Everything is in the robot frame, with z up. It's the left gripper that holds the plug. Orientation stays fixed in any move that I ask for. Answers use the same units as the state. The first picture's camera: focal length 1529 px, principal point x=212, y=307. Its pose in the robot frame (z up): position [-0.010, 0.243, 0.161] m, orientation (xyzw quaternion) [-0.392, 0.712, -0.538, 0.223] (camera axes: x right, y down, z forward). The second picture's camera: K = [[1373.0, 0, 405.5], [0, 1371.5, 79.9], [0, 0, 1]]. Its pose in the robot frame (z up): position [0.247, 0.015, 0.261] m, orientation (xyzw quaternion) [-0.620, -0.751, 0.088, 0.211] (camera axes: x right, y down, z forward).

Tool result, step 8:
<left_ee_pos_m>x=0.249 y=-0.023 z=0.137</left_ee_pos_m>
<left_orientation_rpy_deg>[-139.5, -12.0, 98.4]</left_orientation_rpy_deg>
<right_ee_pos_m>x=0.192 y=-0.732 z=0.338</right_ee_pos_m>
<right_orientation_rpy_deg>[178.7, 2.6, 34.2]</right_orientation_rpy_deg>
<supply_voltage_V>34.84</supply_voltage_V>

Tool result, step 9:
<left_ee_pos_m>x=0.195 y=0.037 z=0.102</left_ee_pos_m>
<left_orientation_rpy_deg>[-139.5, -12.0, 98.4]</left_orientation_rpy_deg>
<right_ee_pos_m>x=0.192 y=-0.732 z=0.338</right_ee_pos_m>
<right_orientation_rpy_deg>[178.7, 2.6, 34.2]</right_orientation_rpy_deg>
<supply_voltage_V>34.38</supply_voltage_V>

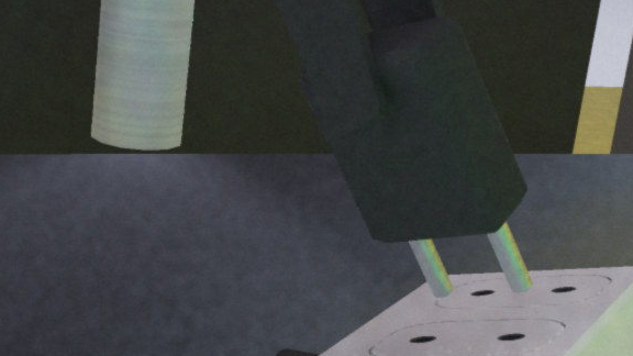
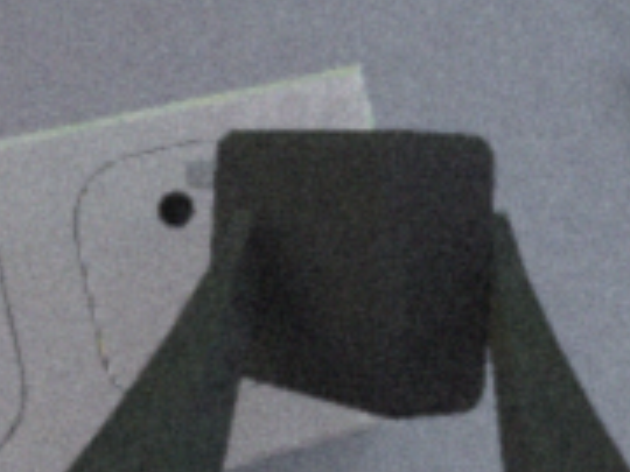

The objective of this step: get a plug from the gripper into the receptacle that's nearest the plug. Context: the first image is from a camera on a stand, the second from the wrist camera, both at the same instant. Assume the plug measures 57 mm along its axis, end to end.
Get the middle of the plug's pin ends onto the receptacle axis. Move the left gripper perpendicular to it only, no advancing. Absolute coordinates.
x=0.199 y=0.039 z=0.101
